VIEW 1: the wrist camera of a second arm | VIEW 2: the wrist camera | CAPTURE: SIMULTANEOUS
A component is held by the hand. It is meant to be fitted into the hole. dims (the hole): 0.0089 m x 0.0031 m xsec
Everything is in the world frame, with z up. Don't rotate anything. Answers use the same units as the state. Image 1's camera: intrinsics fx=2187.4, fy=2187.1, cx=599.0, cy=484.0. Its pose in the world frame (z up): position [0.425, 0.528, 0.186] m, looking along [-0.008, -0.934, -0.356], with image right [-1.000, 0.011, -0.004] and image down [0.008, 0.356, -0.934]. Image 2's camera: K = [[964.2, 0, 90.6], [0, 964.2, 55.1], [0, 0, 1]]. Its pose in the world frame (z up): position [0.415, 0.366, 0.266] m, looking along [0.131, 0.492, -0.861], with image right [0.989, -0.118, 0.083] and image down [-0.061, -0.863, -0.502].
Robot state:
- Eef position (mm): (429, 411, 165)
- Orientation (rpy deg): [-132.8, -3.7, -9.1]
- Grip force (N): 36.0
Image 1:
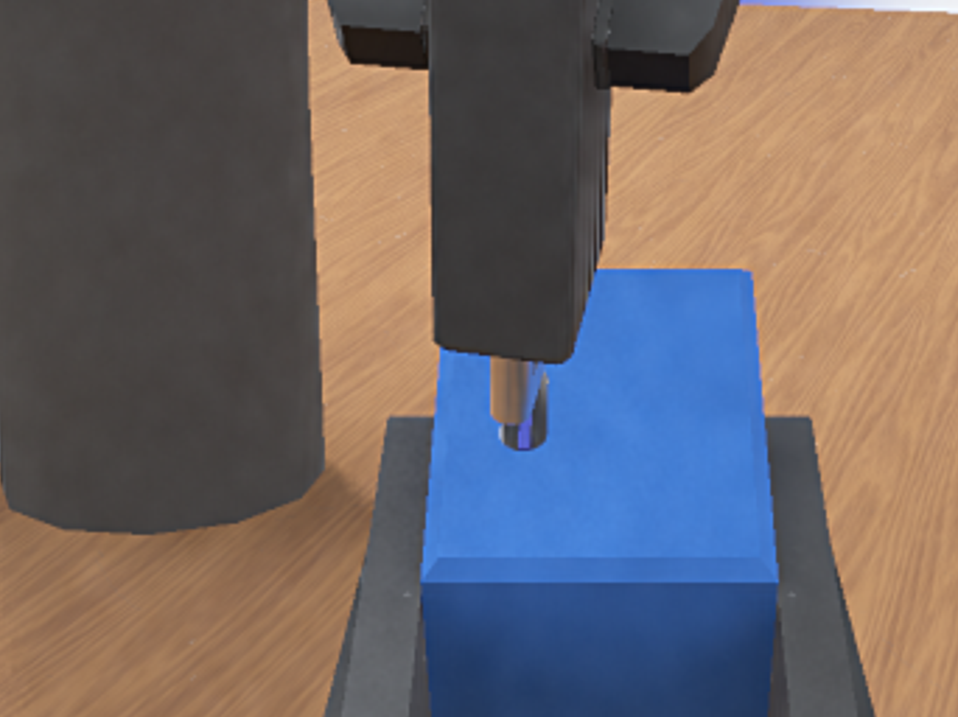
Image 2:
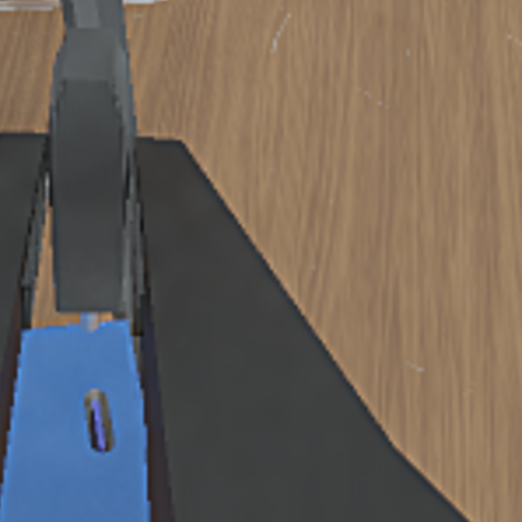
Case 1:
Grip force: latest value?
36.0 N
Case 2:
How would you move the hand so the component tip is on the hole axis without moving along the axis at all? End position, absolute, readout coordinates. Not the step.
(429, 402, 169)
